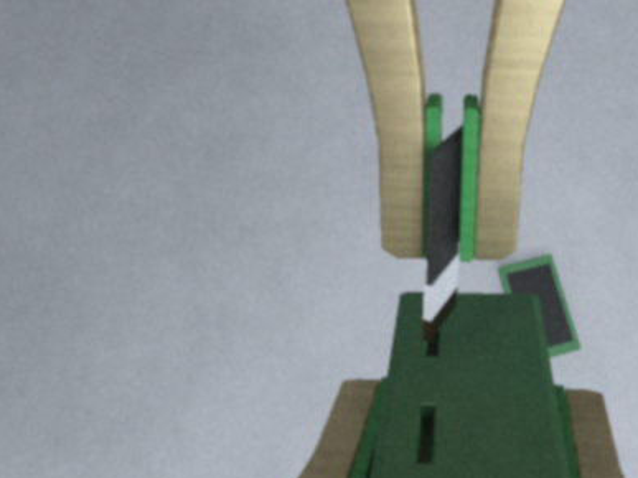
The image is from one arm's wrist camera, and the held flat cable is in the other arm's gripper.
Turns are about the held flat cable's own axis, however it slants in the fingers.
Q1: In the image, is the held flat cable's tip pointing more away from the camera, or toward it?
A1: Away

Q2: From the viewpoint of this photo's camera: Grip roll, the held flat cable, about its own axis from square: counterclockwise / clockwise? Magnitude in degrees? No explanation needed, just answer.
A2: Clockwise, 24 degrees

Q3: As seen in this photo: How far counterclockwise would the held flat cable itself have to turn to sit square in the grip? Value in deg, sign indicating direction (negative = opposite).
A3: +24

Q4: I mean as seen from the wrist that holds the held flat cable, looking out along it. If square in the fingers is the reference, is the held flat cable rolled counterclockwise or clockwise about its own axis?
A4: Clockwise
